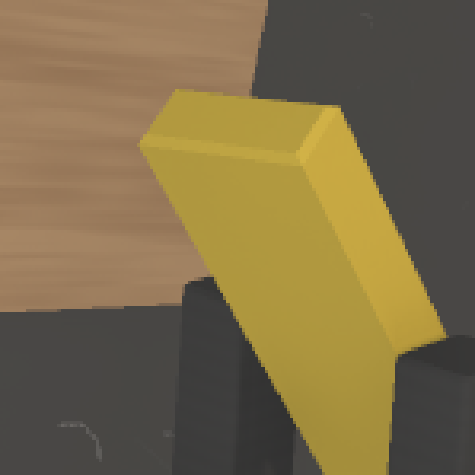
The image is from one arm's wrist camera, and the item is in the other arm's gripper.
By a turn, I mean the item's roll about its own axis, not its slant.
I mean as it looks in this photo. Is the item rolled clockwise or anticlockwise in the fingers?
Anticlockwise
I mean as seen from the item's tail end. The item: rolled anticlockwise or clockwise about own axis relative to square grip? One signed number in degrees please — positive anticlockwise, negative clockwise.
-7.3
